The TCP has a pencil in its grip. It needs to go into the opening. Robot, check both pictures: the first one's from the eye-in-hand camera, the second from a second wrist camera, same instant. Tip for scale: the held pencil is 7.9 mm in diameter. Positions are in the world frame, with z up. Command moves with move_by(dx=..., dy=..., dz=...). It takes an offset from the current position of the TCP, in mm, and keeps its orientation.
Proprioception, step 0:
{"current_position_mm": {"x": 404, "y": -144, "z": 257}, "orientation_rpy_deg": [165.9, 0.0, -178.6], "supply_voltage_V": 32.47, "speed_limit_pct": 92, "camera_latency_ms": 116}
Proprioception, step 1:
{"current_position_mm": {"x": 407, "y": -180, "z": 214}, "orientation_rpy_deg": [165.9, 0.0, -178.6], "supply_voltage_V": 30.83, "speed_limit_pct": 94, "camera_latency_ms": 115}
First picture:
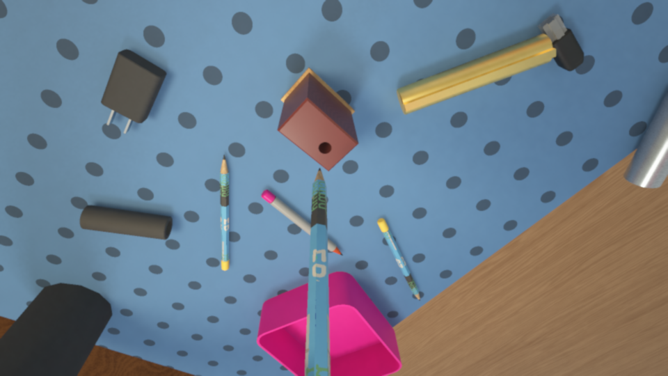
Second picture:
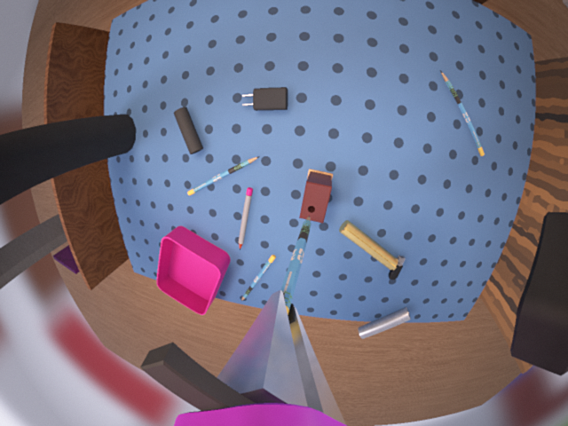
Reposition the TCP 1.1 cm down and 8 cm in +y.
move_by(dx=0, dy=80, dz=-11)
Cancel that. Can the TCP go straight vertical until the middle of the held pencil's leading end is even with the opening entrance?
move_by(dx=0, dy=0, dz=-31)
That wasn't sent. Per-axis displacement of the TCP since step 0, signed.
{"x": 3, "y": -36, "z": -43}
